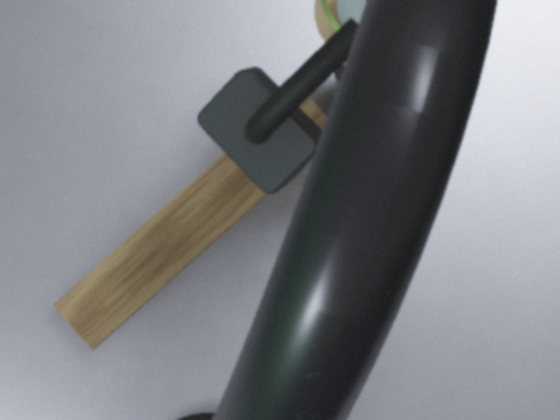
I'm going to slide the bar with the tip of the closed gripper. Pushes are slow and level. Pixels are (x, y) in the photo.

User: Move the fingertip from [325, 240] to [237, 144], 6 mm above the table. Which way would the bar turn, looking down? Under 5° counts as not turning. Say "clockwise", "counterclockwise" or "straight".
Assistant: counterclockwise
